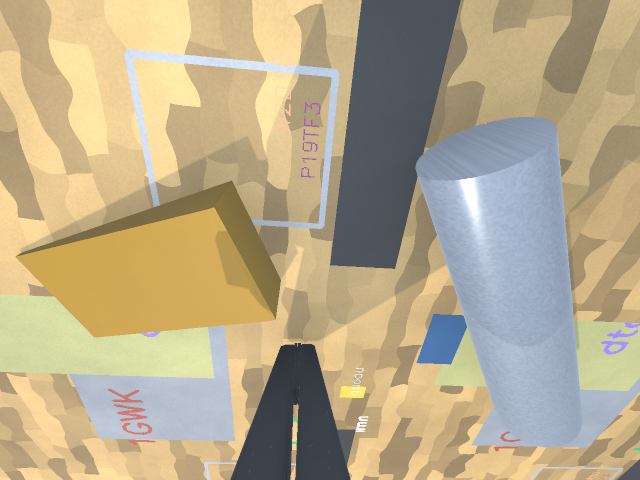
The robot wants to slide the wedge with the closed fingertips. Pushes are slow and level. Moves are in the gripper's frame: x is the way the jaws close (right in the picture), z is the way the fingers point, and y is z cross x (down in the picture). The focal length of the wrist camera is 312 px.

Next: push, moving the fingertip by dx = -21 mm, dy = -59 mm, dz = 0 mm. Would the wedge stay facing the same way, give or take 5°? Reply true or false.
false

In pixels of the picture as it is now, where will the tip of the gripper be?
(234, 244)

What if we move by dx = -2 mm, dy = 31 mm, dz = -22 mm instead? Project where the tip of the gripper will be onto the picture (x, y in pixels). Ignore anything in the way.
(296, 435)

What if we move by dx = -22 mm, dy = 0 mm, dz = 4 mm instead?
(253, 345)
